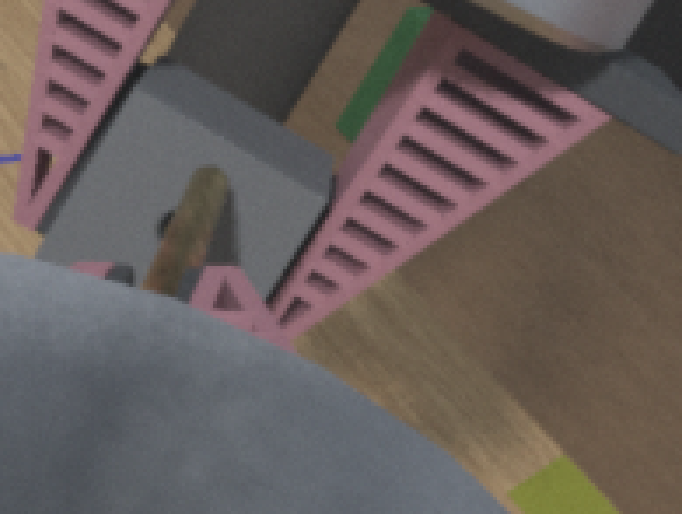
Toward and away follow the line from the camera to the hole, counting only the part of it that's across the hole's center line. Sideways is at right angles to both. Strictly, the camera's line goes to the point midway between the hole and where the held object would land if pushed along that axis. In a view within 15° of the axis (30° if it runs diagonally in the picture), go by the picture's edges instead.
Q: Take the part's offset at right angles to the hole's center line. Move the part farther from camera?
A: Yes
